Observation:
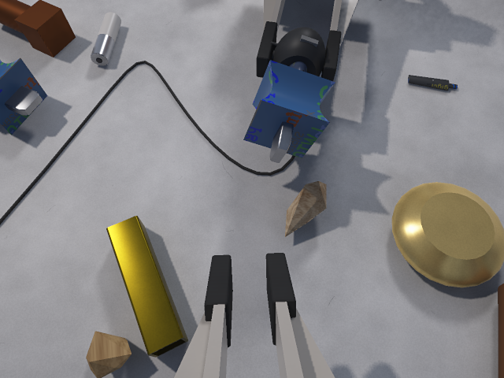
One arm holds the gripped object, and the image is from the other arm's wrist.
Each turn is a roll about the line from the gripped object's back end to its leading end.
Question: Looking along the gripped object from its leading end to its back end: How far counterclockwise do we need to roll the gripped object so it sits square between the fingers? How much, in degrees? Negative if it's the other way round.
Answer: 14
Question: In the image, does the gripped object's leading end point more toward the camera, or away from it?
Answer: toward
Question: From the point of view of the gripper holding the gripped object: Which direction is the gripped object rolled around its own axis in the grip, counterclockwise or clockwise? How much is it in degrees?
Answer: counterclockwise, 14 deg
